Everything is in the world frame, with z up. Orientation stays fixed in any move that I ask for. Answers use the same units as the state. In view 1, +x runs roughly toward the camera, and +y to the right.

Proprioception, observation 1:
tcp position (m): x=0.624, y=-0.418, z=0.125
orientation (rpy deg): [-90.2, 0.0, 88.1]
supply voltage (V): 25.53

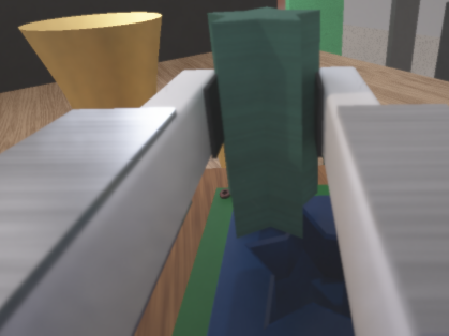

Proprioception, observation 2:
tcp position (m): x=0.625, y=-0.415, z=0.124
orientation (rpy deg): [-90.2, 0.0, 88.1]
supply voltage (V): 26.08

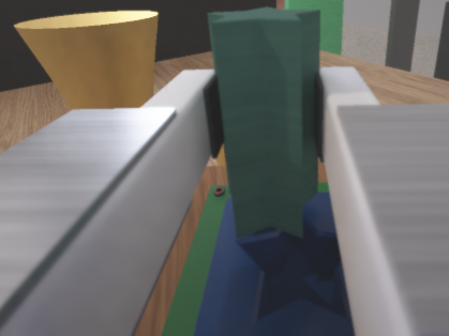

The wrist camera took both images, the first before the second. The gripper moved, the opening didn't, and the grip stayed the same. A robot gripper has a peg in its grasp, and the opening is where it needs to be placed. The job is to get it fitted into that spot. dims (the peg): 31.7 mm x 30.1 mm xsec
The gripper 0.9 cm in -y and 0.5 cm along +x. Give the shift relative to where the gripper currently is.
x=0.005, y=-0.009, z=0.000
